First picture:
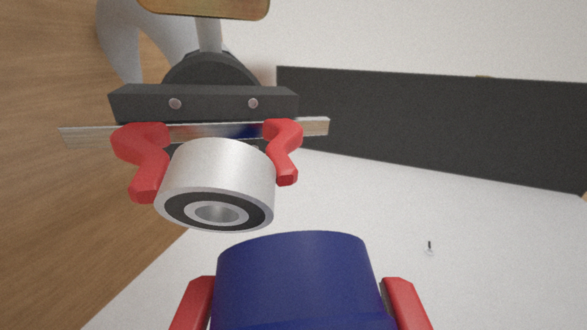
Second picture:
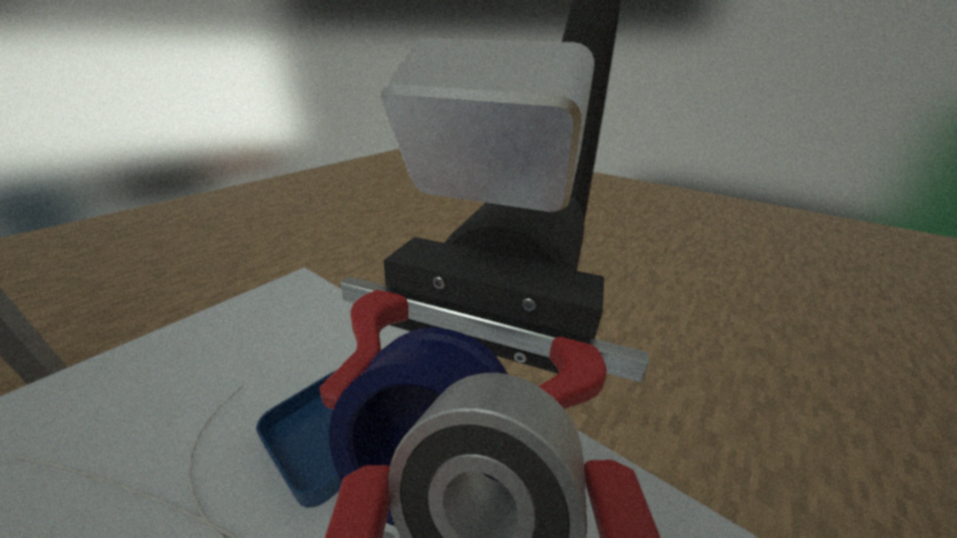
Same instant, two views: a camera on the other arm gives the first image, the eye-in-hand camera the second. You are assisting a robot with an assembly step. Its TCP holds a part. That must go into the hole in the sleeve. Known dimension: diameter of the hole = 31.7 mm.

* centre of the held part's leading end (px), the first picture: [217, 214]
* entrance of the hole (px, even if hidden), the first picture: [292, 258]
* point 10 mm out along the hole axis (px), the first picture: [289, 226]
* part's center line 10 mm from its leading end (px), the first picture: [224, 184]
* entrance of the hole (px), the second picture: [412, 450]
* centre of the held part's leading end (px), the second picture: [499, 452]
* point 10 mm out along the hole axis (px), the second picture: [394, 481]
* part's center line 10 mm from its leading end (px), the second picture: [487, 487]
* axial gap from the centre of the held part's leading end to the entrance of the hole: 10 mm
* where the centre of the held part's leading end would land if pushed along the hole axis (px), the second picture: [504, 423]
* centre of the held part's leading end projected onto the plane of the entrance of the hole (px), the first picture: [212, 252]
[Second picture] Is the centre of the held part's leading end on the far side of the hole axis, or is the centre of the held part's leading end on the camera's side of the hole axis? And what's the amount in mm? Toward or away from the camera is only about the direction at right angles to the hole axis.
camera's side, 16 mm
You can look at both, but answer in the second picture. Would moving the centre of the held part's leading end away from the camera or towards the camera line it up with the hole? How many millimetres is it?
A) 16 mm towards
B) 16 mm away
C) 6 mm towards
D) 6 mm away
B
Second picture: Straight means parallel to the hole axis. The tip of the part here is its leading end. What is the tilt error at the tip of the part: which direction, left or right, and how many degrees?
Right, 6°
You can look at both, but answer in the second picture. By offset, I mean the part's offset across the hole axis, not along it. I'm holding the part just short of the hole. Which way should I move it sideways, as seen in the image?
Left.
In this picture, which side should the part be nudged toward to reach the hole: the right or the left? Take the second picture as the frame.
It should be nudged toward the left.
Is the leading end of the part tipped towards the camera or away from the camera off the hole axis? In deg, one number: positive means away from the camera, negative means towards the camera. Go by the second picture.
1
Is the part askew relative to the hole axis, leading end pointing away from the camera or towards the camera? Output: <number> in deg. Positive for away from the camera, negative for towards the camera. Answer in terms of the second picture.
1
